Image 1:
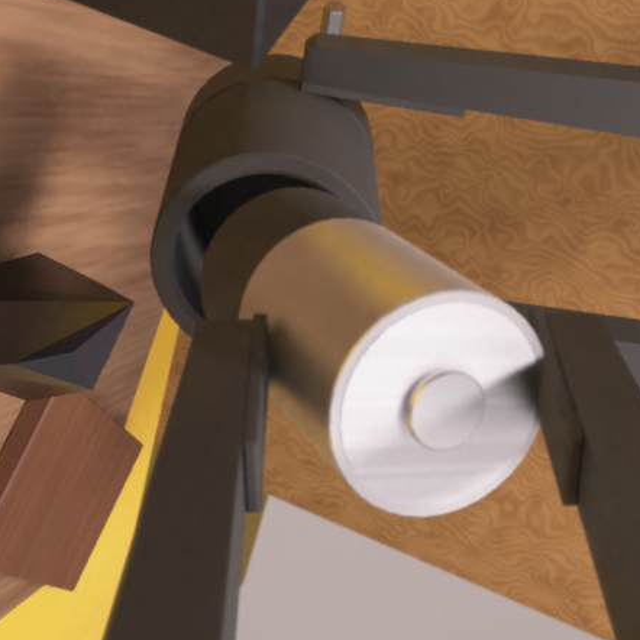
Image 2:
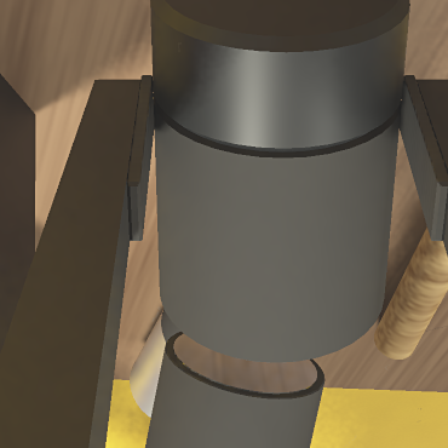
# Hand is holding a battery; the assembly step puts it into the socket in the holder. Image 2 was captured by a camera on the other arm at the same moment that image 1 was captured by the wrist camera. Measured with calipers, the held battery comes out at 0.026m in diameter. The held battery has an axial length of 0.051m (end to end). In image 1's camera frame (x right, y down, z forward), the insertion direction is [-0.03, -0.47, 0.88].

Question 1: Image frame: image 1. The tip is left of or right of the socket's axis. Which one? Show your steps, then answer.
Tip at (289,277), socket at (267,264)
Gap along the axis ≈ 11.9 mm
Pushed straight in, it lands at (290,242)
Its miss has a component of 21.7 px right
Scale that way ≈ 6.75 px/mm
Offset = 21.7 / 6.75 = 3.2 mm
Answer: right
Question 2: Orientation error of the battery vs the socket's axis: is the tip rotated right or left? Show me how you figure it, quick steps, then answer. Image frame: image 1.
Tip at (289,277)
50 mm back along its center line: (443,407)
If it were straight, that would be at (280,482)
The difference has a component of 157.1 px right
At about 9.37 px/mm, that's 157.1 / 9.37 = 16.8 mm
Its tail end leans asin(16.8 / 50) = 20° that way, so its tip points left
Answer: left
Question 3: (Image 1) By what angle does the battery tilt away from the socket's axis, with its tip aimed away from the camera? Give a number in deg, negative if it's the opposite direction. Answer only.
+10
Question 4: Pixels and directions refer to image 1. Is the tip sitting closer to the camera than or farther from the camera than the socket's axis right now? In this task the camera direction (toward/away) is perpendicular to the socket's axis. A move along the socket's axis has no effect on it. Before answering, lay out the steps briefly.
Image 1: tip at (289,277), socket at (267,264)
Image 2: tip at (245,358), socket at (271,287)
Let g be the gap along the axis, d the offset away from image 1's camera, and s the offset to the right in image 1
s ≈ 3.2 mm
In image 1 it looks 1.7 mm out along the axis: 0.43 g + 0.9 d - 0.02 s = 1.7
In image 2 it looks 11.3 mm out along the axis: 0.79 g + 0.02 d + 0.62 s = 11.3
Solving: g = 11.9 mm, d = -3.7 mm
Answer: closer
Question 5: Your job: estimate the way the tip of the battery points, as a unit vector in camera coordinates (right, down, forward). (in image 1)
[-0.38, -0.31, 0.87]
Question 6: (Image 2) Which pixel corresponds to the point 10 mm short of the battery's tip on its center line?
(233,416)
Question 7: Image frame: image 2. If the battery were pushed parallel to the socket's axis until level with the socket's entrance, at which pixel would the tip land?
(246,299)
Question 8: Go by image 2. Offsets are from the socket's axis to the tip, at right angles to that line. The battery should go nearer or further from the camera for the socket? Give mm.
Further, 3.1 mm.
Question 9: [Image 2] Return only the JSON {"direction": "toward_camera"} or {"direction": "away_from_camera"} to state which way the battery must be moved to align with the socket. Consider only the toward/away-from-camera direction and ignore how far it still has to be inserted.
{"direction": "away_from_camera"}
